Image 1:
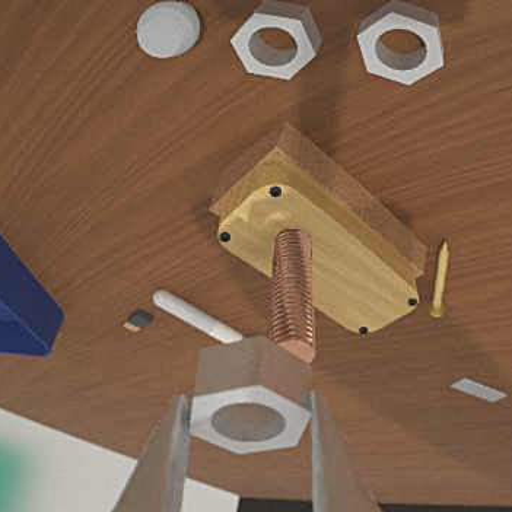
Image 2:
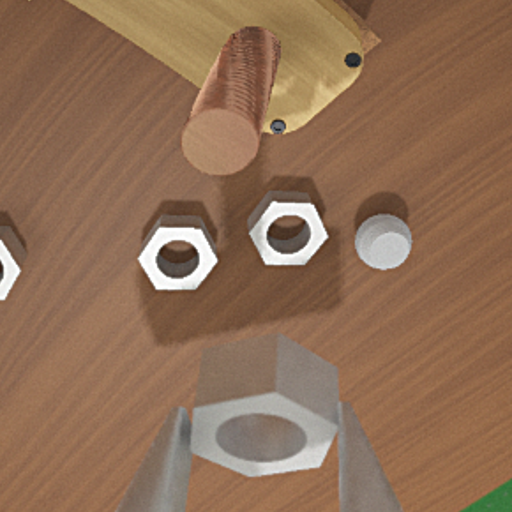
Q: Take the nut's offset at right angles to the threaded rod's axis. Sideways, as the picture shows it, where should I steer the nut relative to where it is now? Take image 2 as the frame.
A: Further left

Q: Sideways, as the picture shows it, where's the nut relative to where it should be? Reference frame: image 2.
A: Too far right

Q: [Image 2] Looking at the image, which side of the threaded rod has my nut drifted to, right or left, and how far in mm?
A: Right, 17 mm

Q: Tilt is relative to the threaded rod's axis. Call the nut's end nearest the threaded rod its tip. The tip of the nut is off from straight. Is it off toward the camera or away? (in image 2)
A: toward

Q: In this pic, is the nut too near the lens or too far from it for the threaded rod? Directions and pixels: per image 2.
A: Too far

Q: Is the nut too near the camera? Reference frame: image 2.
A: No
